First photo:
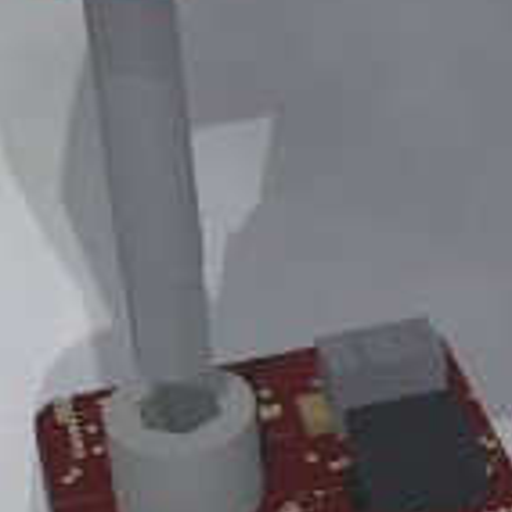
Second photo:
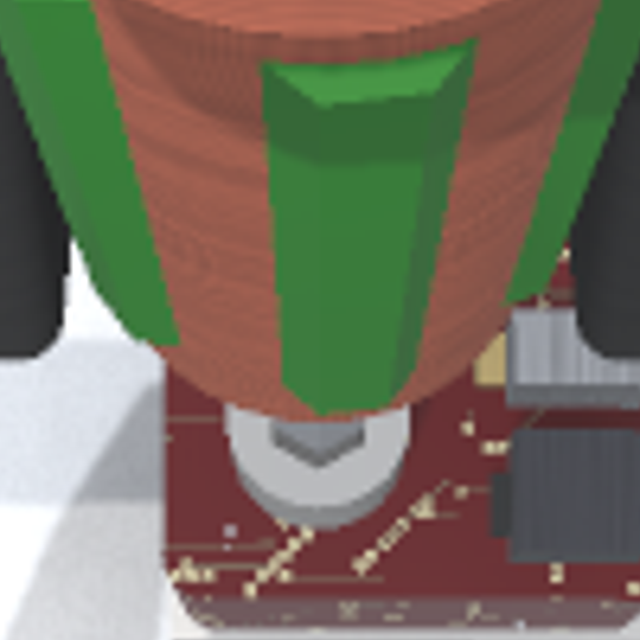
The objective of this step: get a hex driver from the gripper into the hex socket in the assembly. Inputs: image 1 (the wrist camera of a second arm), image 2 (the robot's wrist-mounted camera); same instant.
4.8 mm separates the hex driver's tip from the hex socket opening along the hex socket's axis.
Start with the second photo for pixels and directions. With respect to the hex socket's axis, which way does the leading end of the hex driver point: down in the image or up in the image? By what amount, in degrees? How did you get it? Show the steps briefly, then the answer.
Leading end at [319, 404]
50 mm back along its center line: [319, 159]
If it were straight, that would be at [319, 162]
The difference has a component of 2.4 px up in the image
At about 20.62 px/mm, that's 2.4 / 20.62 = 0.1 mm
Its back end leans asin(0.1 / 50) = 0° that way
=> 0°
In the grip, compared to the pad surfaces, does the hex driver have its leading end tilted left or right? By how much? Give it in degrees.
0°
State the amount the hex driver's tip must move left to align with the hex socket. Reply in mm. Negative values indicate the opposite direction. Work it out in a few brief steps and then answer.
Leading end at [319, 404], hex socket at [318, 417]
Gap along the axis ≈ 4.8 mm
Pushed straight in, it lands at [319, 419]
Its miss has a component of 1.0 px right
Scale that way ≈ 14.16 px/mm
Offset = 1.0 / 14.16 = 0.1 mm
=> 0.1
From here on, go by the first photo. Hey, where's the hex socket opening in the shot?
[178, 408]
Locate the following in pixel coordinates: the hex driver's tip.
[174, 363]
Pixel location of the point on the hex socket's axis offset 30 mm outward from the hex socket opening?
[140, 102]
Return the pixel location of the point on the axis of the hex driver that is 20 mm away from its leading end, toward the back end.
[148, 159]
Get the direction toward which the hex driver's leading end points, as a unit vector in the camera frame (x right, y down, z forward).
[0.09, 0.86, 0.50]
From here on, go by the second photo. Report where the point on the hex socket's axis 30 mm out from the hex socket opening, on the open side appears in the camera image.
[318, 304]
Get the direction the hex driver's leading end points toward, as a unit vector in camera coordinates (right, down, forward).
[0.00, 0.02, 1.00]
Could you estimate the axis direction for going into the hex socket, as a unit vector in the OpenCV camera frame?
[0.00, 0.02, 1.00]
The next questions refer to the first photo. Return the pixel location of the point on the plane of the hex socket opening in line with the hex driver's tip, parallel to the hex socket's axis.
[180, 409]
